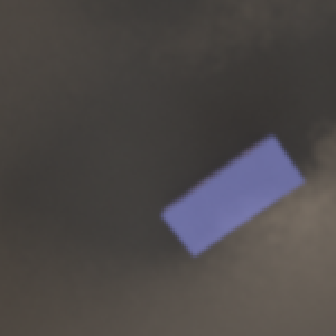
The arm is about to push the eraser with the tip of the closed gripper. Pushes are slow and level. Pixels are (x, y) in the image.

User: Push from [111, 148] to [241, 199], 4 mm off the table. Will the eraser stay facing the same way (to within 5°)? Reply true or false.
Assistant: false
